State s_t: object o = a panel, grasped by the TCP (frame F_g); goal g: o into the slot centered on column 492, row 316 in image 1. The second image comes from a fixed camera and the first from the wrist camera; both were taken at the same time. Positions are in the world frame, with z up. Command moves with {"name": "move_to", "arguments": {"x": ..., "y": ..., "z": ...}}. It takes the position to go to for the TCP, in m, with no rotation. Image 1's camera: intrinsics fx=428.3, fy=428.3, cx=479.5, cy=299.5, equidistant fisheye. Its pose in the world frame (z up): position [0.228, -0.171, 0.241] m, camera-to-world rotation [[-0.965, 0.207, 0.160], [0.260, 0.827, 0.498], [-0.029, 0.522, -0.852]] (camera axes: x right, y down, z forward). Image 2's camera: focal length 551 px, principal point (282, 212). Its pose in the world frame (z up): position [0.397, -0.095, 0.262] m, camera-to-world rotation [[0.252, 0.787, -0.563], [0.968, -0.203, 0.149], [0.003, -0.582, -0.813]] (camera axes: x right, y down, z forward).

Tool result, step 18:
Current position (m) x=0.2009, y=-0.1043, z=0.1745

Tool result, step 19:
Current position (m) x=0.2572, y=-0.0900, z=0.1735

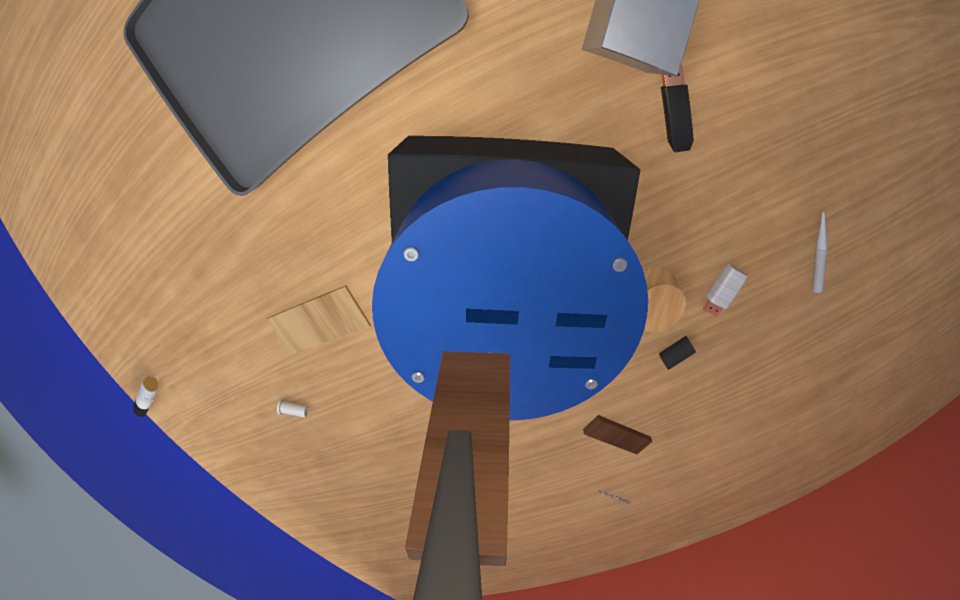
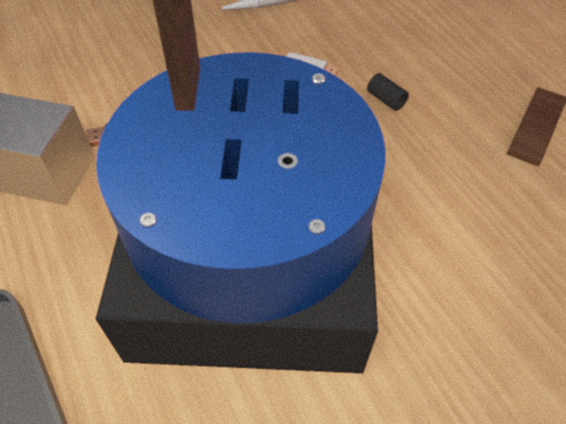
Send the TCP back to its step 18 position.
{"name": "move_to", "arguments": {"x": 0.2009, "y": -0.1043, "z": 0.1745}}

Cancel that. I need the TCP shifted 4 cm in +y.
{"name": "move_to", "arguments": {"x": 0.2572, "y": -0.0500, "z": 0.1735}}

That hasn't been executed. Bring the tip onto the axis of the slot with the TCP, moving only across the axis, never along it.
{"name": "move_to", "arguments": {"x": 0.2554, "y": -0.0782, "z": 0.1735}}
